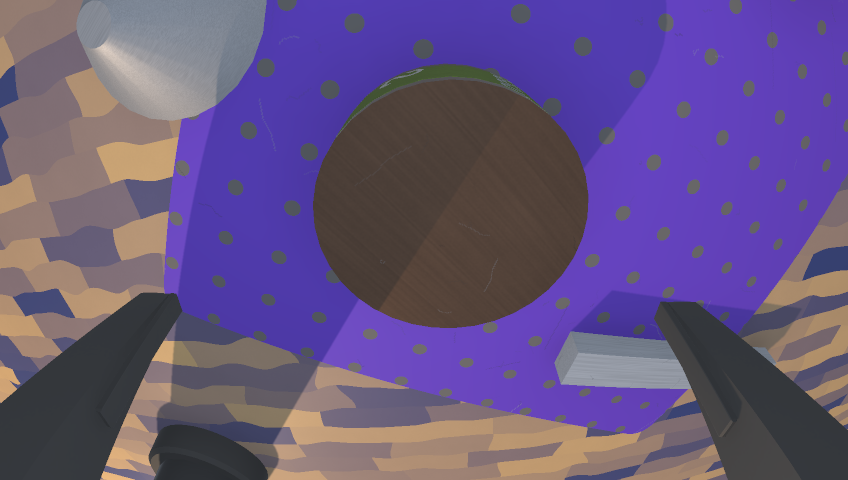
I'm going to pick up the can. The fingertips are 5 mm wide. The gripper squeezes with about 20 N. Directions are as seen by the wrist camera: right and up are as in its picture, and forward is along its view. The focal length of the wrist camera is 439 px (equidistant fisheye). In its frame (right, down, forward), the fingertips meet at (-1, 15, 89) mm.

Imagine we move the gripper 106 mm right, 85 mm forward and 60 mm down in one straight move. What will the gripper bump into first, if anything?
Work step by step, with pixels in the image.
Path of the gripper's tip: (418, 312) to (652, 402)
Height above the table: 82 mm to 39 mm
Nothing is in the way.
Answer: Nothing

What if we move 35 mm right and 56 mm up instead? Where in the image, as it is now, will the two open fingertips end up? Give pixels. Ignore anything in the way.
(332, 45) and (753, 88)

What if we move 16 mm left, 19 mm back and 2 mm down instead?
(75, 319) and (630, 342)

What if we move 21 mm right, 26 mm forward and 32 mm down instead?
(303, 402) and (664, 394)

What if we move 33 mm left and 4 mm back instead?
(70, 295) and (524, 319)

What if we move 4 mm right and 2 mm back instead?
(191, 303) and (676, 309)

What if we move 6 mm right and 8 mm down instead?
(204, 339) and (674, 343)

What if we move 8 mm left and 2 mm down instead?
(153, 309) and (625, 321)
